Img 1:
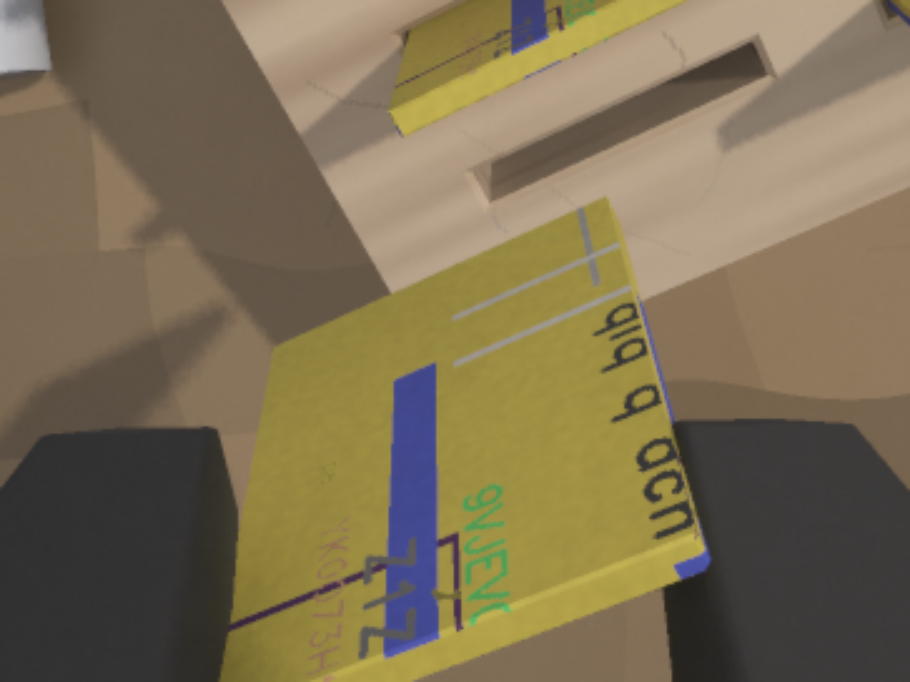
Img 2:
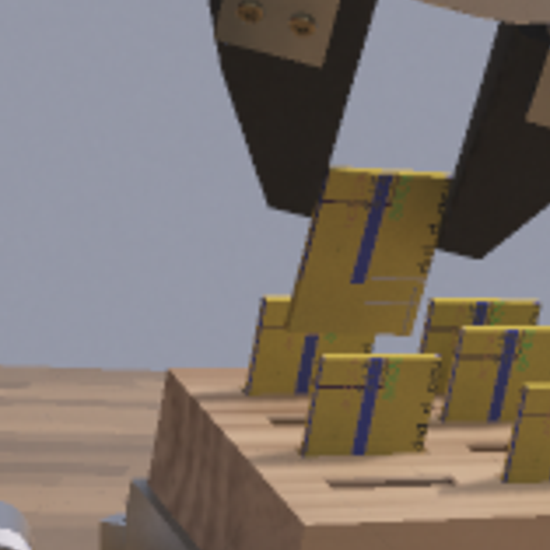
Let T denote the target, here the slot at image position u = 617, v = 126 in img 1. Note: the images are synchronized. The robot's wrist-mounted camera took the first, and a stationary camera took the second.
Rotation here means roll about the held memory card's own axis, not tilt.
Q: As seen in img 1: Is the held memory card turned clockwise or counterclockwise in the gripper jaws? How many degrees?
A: 26° counterclockwise
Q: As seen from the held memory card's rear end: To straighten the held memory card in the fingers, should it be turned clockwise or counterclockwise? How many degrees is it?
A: 26° clockwise
